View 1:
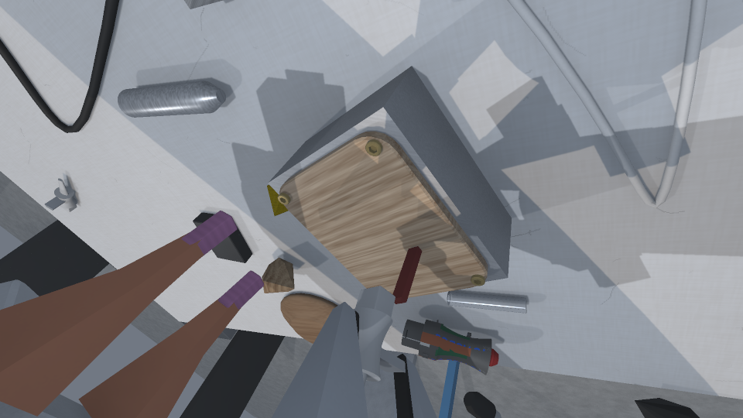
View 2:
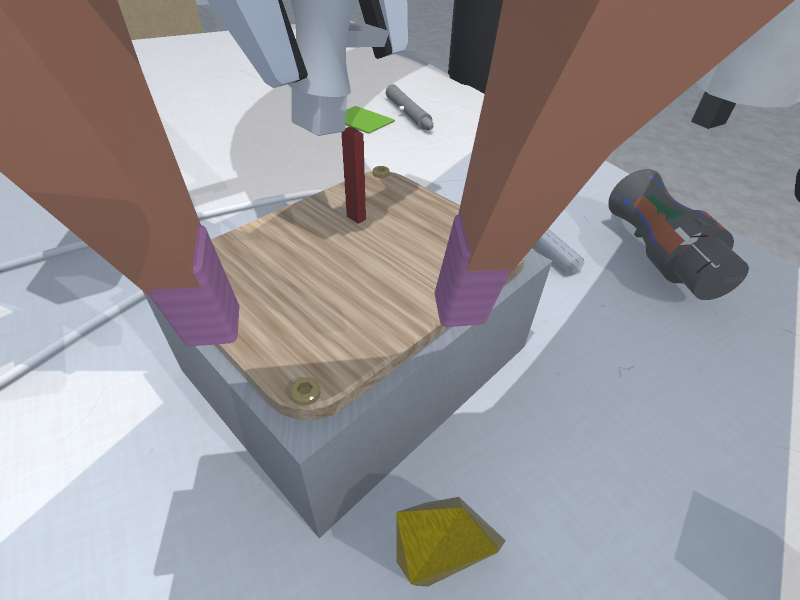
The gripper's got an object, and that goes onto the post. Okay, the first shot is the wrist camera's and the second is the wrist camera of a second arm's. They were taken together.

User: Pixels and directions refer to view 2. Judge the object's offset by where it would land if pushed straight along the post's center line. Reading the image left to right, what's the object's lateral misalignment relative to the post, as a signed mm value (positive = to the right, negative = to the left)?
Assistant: -8.3 mm
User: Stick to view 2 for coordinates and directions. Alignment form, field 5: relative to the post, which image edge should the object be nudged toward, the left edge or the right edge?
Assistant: Right edge
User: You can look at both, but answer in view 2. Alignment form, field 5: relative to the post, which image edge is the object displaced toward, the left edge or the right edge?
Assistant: Left edge
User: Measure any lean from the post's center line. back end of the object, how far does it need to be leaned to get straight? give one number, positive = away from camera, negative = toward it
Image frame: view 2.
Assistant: -5°
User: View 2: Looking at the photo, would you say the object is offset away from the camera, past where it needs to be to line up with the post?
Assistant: No
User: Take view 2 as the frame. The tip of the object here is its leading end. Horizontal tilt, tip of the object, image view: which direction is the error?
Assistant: Left
